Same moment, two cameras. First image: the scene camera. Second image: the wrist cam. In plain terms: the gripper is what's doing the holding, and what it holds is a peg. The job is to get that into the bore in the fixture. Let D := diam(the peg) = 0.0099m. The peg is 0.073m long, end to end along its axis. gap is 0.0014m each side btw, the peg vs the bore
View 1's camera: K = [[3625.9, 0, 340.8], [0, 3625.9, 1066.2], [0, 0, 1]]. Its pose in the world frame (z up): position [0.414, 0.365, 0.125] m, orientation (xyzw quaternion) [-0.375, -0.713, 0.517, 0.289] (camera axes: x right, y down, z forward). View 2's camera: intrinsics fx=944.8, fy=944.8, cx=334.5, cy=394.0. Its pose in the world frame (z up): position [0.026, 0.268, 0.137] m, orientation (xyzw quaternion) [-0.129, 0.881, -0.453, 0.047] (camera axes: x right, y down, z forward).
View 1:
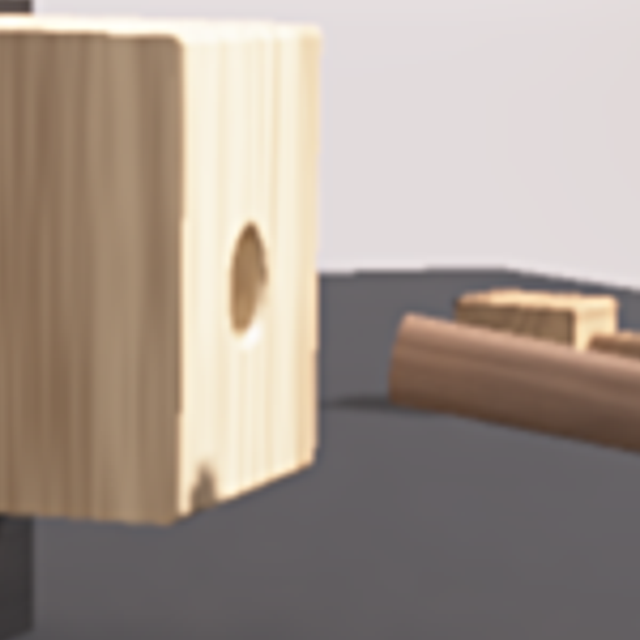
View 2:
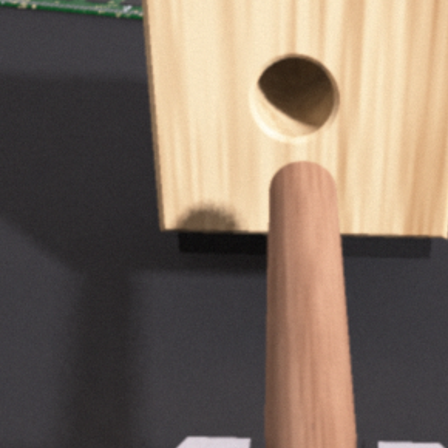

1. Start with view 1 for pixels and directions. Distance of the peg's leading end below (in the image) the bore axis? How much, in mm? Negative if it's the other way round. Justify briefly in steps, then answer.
Tip at (401, 360), bore at (248, 285)
Gap along the axis ≈ 17.7 mm
Pushed straight in, it lands at (251, 351)
Its miss has a component of 65.5 px down in the image
Scale that way ≈ 9.0 px/mm
Offset = 65.5 / 9.0 = 7.3 mm
So: +7.3
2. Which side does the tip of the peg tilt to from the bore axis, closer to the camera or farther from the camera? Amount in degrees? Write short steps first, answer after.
If it were straight, the peg would be seen about 74° from end-on
It's seen about 77° from end-on
Its tail end leans 77 - 74 = 3° farther from the camera, so its tip points closer to the camera
So: 3 degrees closer
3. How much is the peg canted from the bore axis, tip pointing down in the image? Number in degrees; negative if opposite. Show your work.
Tip at (401, 360)
20 mm back along its center line: (572, 394)
If it were straight, that would be at (574, 370)
The difference has a component of 24.5 px down in the image
At about 9.14 px/mm, that's 24.5 / 9.14 = 2.7 mm
Its tail end leans asin(2.7 / 20) = 8° that way, so its tip points up in the image
So: -8
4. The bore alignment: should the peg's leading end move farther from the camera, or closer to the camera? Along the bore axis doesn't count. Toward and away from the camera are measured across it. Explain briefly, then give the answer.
View 1: tip at (401, 360), bore at (248, 285)
View 2: tip at (302, 190), bore at (294, 99)
Let g be the gap along the axis, d the offset away from view 1's camera, and s the offset downward in view 1
s ≈ 7.3 mm
In view 1 it looks 17.6 mm out along the axis: 0.95 g + 0.31 d = 17.6
In view 2 it looks 2.1 mm across the axis (right is positive): 1.0 d - 0.05 s = 2.1
Solving: g = 17.7 mm, d = 2.5 mm
So: Closer
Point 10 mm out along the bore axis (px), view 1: (332, 290)
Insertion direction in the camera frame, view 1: [-0.96, -0.11, 0.27]
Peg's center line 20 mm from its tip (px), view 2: (305, 272)
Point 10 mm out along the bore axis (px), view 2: (292, 122)
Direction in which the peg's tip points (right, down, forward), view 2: [-0.04, -0.69, 0.72]
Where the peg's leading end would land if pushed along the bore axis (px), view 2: (304, 145)
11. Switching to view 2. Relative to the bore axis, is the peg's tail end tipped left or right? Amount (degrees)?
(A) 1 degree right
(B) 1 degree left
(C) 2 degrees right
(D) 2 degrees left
C
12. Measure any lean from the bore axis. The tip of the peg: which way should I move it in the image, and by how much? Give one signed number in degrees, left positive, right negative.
-2°
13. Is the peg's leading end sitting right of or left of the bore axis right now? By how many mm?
2.0 mm right
